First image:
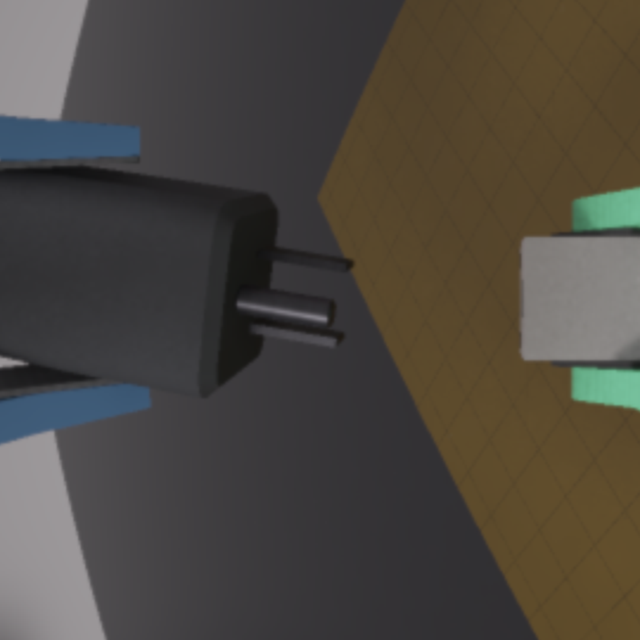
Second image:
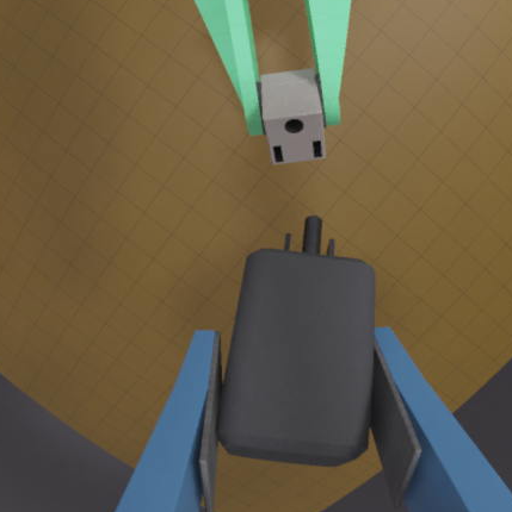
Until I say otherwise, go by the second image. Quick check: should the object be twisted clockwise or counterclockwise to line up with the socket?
counterclockwise
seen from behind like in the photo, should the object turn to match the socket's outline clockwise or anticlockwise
anticlockwise
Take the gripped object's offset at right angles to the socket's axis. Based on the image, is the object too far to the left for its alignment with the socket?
No
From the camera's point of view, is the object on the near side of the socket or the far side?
The far side.
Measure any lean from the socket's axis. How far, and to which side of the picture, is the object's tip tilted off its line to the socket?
9° to the right
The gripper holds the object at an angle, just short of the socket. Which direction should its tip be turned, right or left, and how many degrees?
Left, 9 degrees
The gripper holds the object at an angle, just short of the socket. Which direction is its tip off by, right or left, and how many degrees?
Right, 9 degrees
